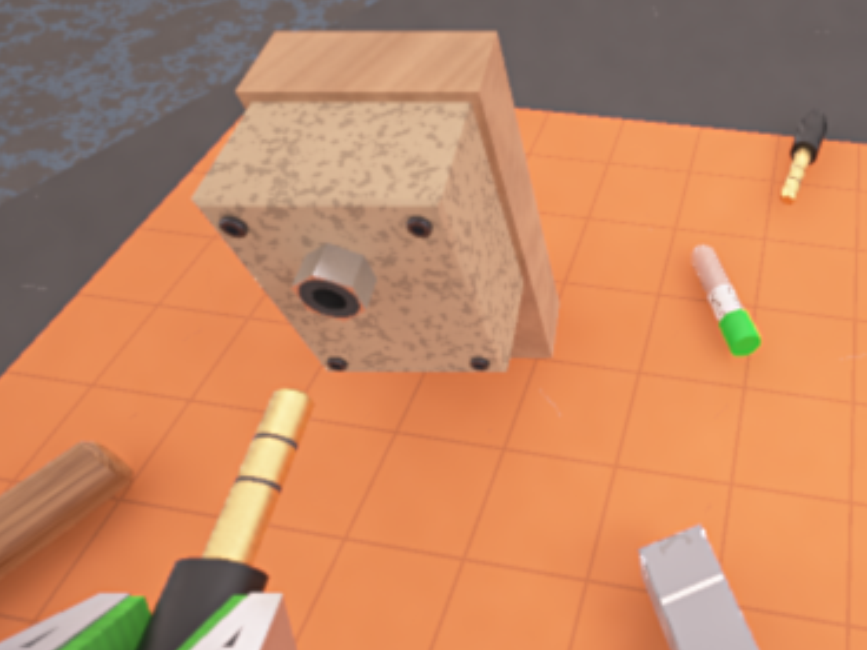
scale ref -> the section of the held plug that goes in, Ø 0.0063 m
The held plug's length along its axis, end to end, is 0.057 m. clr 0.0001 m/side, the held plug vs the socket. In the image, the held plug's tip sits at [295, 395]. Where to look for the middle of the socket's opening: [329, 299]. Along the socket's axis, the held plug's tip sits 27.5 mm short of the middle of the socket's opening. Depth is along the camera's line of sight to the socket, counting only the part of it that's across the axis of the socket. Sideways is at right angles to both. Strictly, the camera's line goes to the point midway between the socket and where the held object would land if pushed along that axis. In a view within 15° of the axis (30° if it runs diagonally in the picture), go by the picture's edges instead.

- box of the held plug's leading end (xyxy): [280, 388, 310, 402]
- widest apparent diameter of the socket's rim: 37 px
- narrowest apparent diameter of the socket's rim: 19 px
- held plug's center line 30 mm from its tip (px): [223, 571]
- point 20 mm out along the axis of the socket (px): [296, 381]
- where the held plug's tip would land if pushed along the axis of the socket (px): [343, 276]
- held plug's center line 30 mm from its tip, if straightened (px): [226, 571]
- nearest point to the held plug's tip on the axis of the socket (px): [282, 416]
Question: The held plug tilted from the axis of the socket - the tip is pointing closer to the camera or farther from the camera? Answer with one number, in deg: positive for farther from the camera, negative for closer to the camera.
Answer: 0
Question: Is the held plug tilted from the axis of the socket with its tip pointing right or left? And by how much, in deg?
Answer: right, 1°
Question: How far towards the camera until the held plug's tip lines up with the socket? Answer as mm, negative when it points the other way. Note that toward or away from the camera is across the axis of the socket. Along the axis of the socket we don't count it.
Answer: -8.6
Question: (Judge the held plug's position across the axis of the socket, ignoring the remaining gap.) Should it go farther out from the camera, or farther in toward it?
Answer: Farther out from the camera, 8.6 mm.
